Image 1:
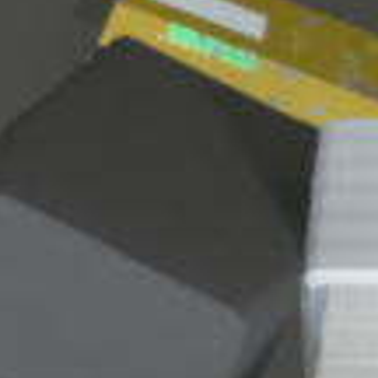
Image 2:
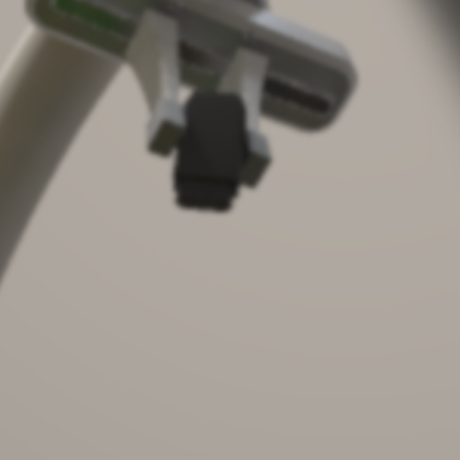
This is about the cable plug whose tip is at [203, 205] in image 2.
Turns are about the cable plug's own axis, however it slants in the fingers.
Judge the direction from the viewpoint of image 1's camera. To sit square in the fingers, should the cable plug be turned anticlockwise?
yes

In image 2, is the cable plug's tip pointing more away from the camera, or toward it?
toward
